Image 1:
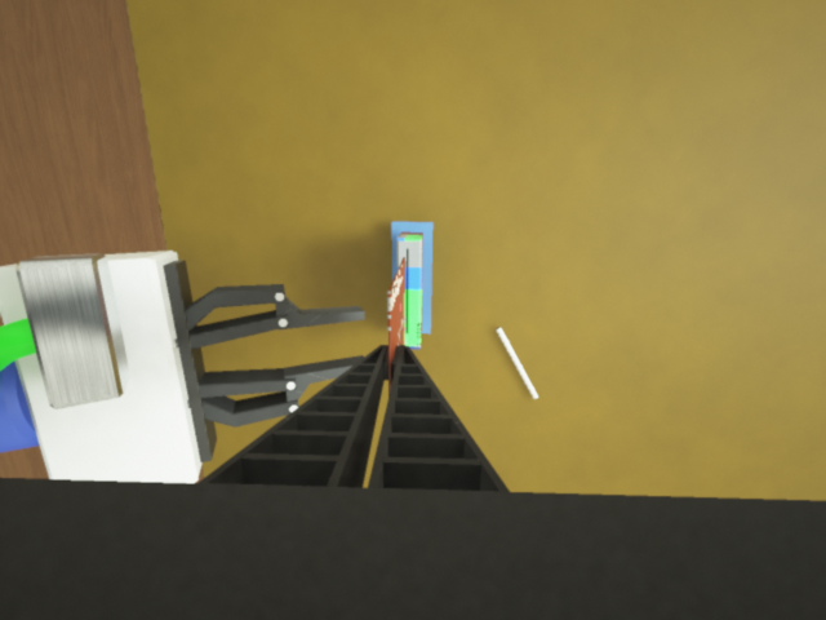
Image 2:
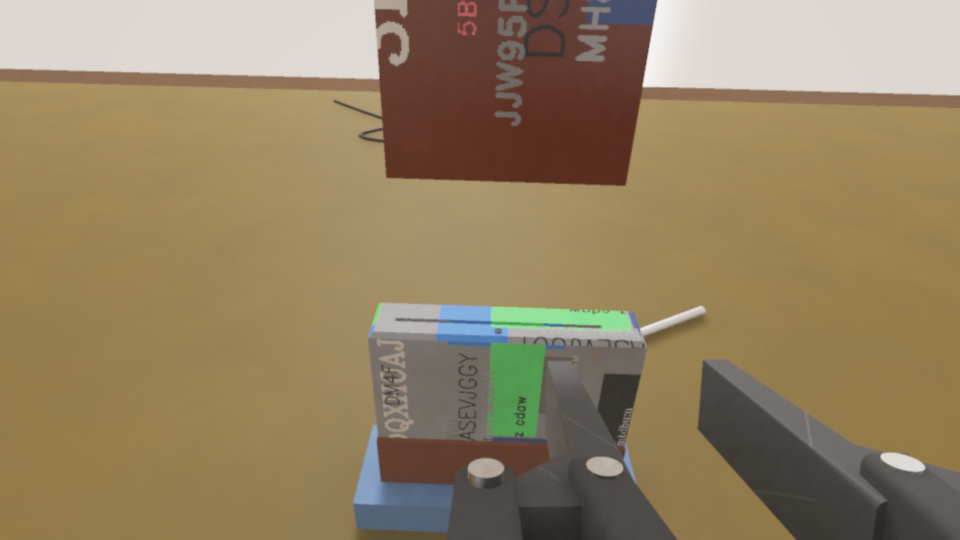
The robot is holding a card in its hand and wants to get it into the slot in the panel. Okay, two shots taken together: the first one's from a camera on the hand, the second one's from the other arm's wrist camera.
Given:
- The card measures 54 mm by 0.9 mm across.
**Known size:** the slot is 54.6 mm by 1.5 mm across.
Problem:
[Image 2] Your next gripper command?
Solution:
It's lined up and straight, so guide it straight in.
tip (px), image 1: [404, 308]
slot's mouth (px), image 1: [407, 292]
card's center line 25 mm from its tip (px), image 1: [401, 321]
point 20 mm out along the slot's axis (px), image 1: [405, 299]
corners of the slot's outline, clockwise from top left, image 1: [406, 249], [408, 250], [408, 332], [405, 332]
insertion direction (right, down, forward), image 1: [0.03, -0.25, 0.97]
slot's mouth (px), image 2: [498, 323]
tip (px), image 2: [505, 181]
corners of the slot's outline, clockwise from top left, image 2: [398, 317], [598, 325], [599, 328], [397, 321]
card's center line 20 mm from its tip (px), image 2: [510, 91]
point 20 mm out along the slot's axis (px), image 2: [501, 257]
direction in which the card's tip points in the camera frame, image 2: [-0.02, 0.86, 0.52]
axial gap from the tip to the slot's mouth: 39.7 mm
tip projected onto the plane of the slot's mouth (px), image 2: [498, 323]
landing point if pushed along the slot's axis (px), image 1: [407, 292]
